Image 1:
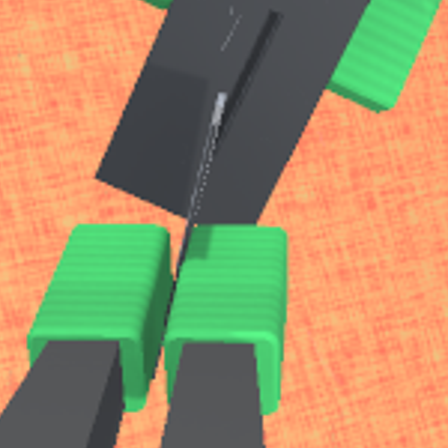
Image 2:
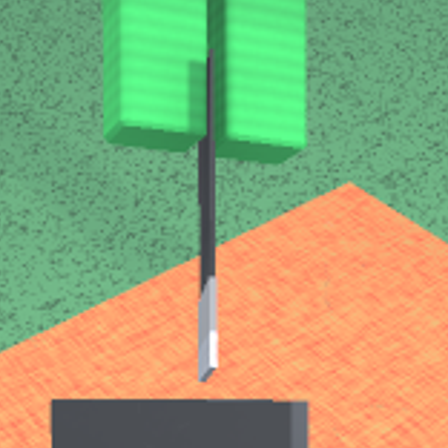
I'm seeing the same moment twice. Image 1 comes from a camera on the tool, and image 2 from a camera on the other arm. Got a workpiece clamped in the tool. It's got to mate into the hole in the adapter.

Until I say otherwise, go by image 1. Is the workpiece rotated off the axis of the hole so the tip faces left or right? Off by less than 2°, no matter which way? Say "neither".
neither
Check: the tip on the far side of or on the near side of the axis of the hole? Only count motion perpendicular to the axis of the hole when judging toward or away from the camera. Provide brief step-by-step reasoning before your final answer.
Image 1: tip at (204, 164), hole at (241, 85)
Image 2: tip at (207, 375), hole at (195, 399)
Let g be the gap along the axis, d the offset away from image 1's camera, and s the offset to the right in image 1
s ≈ -2.6 mm
In image 1 it looks 10.6 mm out along the axis: 0.27 g + 0.96 d + 0.03 s = 10.6
In image 2 it looks 2.9 mm out along the axis: 1.0 g = 2.9
Solving: g = 2.9 mm, d = 10.3 mm
Final answer: Far side
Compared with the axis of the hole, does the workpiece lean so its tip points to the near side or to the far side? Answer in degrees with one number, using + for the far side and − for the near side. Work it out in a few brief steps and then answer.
Tip at (204, 164)
30 mm back along its center line: (177, 277)
If it were straight, that would be at (183, 259)
The difference has a component of 19.6 px to the far side
At about 8.62 px/mm, that's 19.6 / 8.62 = 2.3 mm
Its back end leans asin(2.3 / 30) = 4° that way, so its tip points to the near side
Final answer: -4
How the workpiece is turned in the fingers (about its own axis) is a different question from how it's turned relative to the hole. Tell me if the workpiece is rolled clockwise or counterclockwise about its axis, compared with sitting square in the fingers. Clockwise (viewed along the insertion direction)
Clockwise
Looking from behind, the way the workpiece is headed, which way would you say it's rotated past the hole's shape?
Counterclockwise.
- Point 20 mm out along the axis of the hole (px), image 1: (233, 135)
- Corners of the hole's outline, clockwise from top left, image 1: (271, 11), (280, 16), (213, 155), (204, 151)
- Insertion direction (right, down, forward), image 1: [0.01, -0.43, 0.90]
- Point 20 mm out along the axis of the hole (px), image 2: (193, 216)
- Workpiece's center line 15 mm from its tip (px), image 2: (206, 249)
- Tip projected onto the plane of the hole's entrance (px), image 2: (207, 399)
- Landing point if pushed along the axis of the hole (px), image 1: (206, 157)
